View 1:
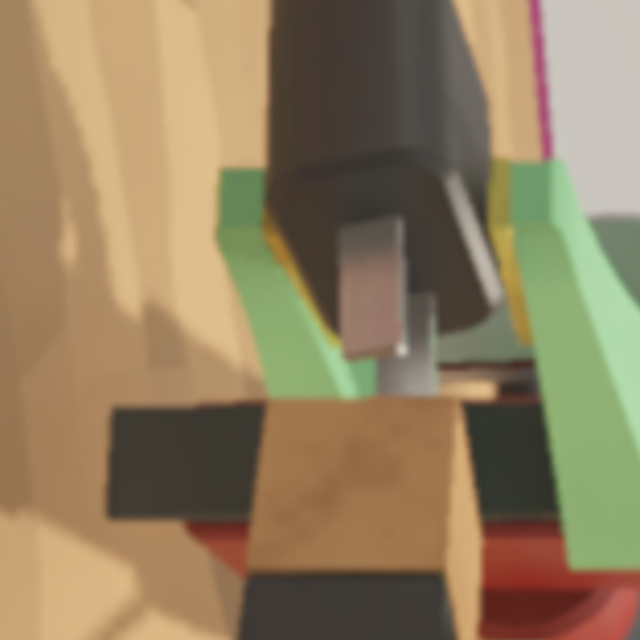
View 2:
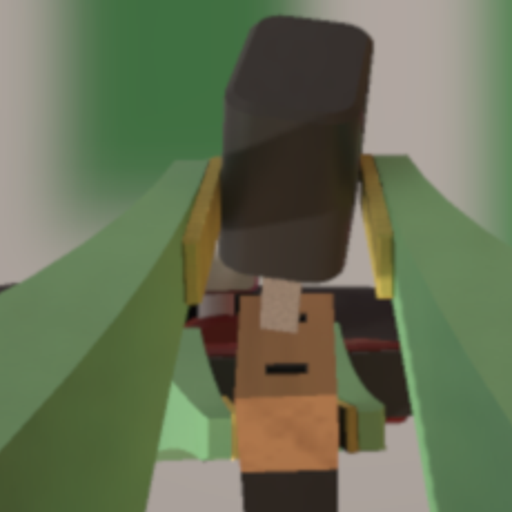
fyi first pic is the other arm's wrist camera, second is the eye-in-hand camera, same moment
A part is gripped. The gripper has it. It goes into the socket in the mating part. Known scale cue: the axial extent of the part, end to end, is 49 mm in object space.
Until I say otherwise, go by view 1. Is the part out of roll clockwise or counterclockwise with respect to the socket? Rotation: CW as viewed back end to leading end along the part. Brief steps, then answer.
Across its leading end, its midline runs from [360, 398] to [420, 387]
Matched to the socket, that would run from [359, 395] to [421, 390]
So it's rolled about 9° clockwise
Final answer: Clockwise

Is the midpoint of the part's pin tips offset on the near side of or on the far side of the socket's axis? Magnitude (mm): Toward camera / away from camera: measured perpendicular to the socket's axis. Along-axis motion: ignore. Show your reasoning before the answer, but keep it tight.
Leading end at [390, 393], socket at [380, 473]
Gap along the axis ≈ 11.1 mm
Pushed straight in, it lands at [381, 484]
Its miss has a component of 10.9 px to the far side
Scale that way ≈ 5.64 px/mm
Offset = 10.9 / 5.64 = 1.9 mm
Final answer: Far side, 1.9 mm

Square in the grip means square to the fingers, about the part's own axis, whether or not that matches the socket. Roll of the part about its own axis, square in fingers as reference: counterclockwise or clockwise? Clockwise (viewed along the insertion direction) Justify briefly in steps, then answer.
Across its leading end, its midline runs from [360, 398] to [420, 387]
Square in the fingers, that would run from [359, 395] to [421, 390]
So it's rolled about 9° clockwise
Final answer: Clockwise

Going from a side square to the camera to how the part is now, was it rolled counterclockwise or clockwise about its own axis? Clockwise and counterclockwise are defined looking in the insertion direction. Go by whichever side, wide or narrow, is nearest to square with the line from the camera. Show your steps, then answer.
Across its leading end, its midline runs from [360, 398] to [420, 387]
Square to the camera, that would run from [358, 393] to [421, 392]
So it's rolled about 15° clockwise
Final answer: Clockwise

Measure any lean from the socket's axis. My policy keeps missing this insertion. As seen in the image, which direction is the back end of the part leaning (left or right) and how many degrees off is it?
Left, 5 degrees

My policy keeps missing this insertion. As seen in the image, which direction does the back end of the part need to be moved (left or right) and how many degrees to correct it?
Right, 5 degrees

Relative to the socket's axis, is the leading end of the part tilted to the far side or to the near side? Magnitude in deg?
Near side, 1°
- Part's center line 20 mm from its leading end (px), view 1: [386, 243]
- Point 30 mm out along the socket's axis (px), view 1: [401, 238]
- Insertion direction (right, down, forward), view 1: [-0.05, 0.82, -0.58]
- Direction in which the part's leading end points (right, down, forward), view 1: [0.04, 0.81, -0.58]
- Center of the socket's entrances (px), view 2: [286, 342]
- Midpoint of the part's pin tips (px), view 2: [284, 303]
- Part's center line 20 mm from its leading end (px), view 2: [291, 212]
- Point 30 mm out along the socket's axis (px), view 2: [280, 210]
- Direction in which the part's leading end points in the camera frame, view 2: [-0.08, 0.87, 0.48]
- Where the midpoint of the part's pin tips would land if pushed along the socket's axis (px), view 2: [286, 350]

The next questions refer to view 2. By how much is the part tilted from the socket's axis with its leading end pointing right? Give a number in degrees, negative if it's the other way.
-5

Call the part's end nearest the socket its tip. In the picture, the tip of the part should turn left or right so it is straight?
right
